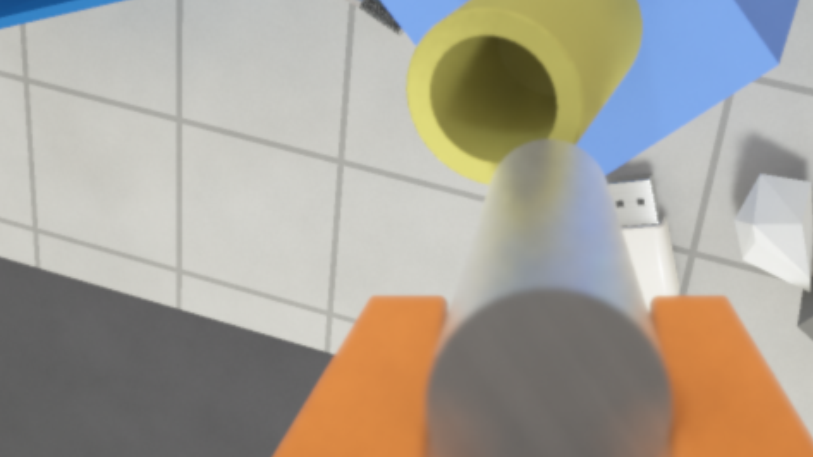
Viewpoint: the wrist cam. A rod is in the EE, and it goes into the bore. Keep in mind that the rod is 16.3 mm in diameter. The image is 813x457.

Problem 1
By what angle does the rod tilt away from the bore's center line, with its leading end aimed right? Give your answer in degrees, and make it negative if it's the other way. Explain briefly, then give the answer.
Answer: Leading end at (548, 199)
50 mm back along its center line: (548, 295)
If it were straight, that would be at (409, 402)
The difference has a component of 132.9 px right
At about 10.32 px/mm, that's 132.9 / 10.32 = 12.9 mm
Its rear end leans asin(12.9 / 50) = 15° that way, so its leading end points left
So: -15
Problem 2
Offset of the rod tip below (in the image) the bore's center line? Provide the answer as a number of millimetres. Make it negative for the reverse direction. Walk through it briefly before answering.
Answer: Leading end at (548, 199), bore at (492, 100)
Gap along the axis ≈ 5.4 mm
Pushed straight in, it lands at (559, 184)
Its miss has a component of 77.1 px down in the image
Scale that way ≈ 6.84 px/mm
Offset = 77.1 / 6.84 = 11.3 mm
So: 11.3
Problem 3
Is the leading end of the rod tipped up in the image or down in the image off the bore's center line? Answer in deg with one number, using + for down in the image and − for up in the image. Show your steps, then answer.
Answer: Leading end at (548, 199)
50 mm back along its center line: (548, 295)
If it were straight, that would be at (409, 402)
The difference has a component of 109.5 px up in the image
At about 9.26 px/mm, that's 109.5 / 9.26 = 11.8 mm
Its rear end leans asin(11.8 / 50) = 14° that way, so its leading end points down in the image
So: 14
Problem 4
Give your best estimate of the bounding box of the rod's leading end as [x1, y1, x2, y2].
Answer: [488, 139, 609, 258]
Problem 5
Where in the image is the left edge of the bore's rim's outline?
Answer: (429, 95)
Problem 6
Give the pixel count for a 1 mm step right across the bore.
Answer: 7.0
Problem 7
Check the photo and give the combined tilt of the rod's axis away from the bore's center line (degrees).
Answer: 20
